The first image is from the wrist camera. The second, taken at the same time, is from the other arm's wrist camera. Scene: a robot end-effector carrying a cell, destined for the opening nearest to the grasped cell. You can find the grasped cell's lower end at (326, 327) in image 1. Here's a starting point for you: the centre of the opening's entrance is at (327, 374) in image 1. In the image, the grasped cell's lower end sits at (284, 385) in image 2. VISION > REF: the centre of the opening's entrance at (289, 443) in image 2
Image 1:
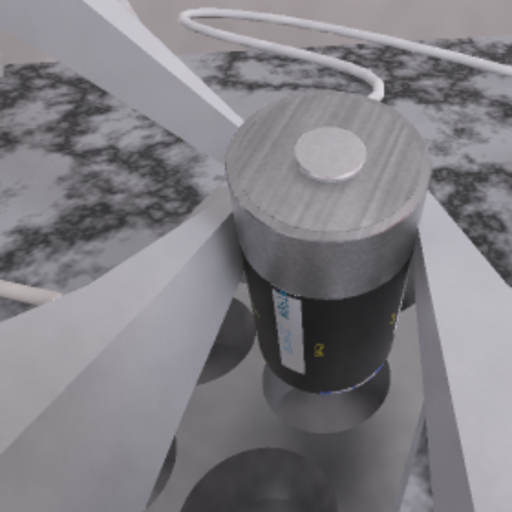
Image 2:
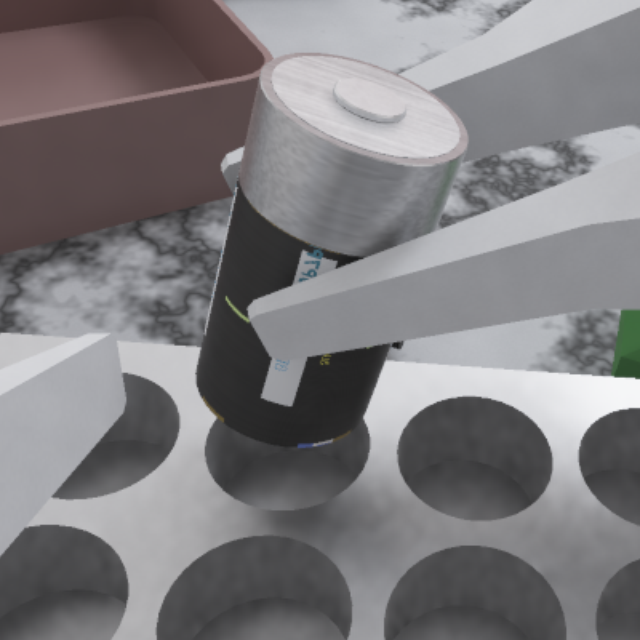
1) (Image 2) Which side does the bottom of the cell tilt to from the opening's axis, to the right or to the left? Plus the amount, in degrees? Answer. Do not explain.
Left, 15°
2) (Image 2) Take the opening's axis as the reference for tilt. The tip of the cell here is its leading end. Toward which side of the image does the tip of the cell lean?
Left
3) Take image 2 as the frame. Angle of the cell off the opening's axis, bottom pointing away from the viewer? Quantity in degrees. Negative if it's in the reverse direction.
-4
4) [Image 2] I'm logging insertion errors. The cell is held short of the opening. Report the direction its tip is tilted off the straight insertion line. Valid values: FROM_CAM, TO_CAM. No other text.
TO_CAM
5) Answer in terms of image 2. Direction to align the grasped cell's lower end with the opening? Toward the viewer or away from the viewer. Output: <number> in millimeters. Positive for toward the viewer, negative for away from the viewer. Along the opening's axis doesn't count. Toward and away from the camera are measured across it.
0
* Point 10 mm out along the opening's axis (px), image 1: (326, 349)
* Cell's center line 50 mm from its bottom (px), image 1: (329, 199)
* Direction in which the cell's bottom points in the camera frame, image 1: [-0.09, 0.62, 0.78]
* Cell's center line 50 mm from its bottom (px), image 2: (350, 165)
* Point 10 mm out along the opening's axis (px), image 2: (287, 412)
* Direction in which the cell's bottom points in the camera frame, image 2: [-0.36, 0.73, 0.58]
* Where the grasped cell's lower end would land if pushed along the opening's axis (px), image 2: (288, 443)
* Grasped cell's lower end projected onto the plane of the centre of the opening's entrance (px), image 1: (327, 374)
